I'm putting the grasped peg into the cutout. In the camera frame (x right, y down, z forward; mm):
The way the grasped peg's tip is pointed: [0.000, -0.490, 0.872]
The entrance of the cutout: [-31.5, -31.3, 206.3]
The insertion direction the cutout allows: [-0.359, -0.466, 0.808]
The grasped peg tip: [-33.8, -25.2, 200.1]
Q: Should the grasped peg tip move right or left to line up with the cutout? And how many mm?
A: Right, 5.2 mm
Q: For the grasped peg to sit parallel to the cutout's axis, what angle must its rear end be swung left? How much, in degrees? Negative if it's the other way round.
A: -21.1
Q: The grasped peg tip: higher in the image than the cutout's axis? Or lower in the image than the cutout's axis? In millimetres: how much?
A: Lower, 2.2 mm
